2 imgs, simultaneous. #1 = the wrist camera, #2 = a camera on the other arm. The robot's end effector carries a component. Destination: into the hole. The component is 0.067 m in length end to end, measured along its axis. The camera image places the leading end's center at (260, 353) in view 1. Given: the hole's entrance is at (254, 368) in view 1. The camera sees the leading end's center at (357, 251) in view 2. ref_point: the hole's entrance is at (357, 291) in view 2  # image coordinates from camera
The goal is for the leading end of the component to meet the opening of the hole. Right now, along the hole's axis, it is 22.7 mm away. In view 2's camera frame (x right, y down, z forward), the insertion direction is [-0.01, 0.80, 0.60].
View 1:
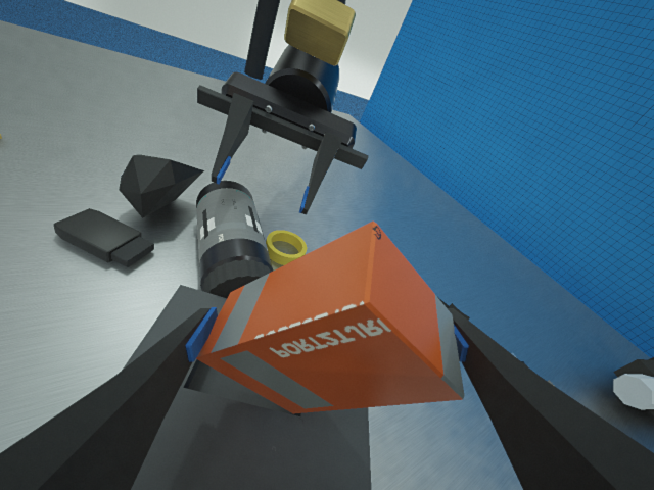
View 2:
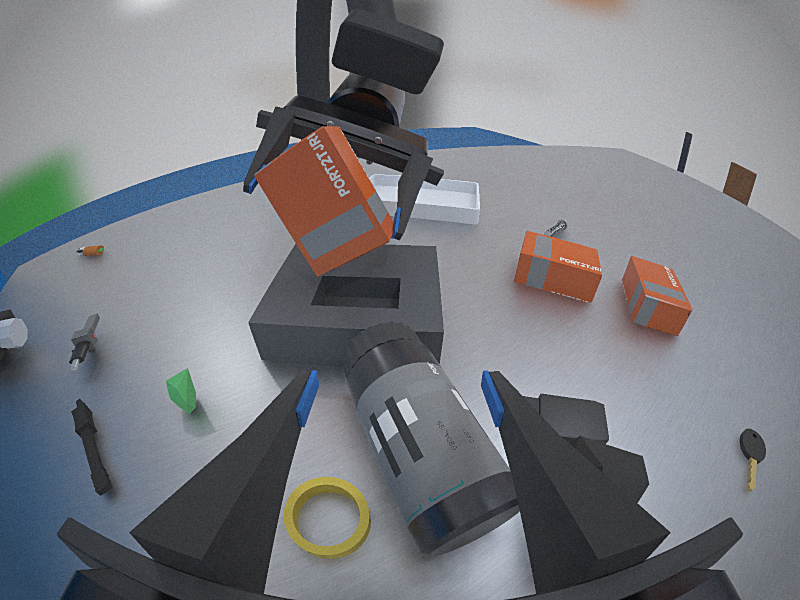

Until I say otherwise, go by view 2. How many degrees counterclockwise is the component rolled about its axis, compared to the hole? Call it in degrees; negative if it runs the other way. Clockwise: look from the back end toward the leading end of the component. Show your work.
Across its leading end, its midline runs from (326, 267) to (392, 234)
Matched to the hole, that would run from (326, 268) to (392, 234)
So it's rolled about 2° clockwise
Answer: -2
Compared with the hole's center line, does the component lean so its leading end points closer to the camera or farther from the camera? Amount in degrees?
16 degrees closer
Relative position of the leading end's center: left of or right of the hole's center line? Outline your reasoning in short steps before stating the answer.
Leading end at (357, 251), hole at (357, 291)
Gap along the axis ≈ 22.7 mm
Pushed straight in, it lands at (360, 285)
Its miss has a component of 3.0 px right
Scale that way ≈ 1.7 px/mm
Offset = 3.0 / 1.7 = 1.8 mm
Answer: Right
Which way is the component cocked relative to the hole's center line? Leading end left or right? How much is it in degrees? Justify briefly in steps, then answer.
Leading end at (357, 251)
50 mm back along its center line: (311, 174)
If it were straight, that would be at (353, 163)
The difference has a component of 44.0 px left
At about 1.95 px/mm, that's 44.0 / 1.95 = 22.6 mm
Its back end leans asin(22.6 / 50) = 27° that way, so its leading end points right
Answer: 27 degrees right
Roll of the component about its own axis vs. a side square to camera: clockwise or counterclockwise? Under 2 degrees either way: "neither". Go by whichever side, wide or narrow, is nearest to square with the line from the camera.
Clockwise
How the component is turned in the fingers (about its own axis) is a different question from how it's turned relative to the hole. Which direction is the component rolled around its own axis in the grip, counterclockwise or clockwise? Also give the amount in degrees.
16 degrees clockwise
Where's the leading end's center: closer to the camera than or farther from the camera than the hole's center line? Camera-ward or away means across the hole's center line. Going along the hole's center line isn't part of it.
Farther
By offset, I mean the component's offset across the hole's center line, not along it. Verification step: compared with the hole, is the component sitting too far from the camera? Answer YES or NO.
YES
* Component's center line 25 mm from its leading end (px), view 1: (307, 340)
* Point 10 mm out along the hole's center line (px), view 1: (259, 356)
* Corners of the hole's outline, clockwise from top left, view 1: (212, 325), (309, 353), (300, 416), (183, 387)
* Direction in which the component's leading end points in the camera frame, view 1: [-0.75, 0.38, 0.54]
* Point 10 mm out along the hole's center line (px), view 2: (356, 276)
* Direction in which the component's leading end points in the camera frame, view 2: [0.47, 0.80, 0.38]
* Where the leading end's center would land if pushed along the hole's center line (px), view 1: (248, 380)
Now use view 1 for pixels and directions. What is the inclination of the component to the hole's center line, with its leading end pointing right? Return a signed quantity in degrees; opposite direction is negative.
-30
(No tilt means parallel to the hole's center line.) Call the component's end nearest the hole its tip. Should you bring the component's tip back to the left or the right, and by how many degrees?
The right, 30°
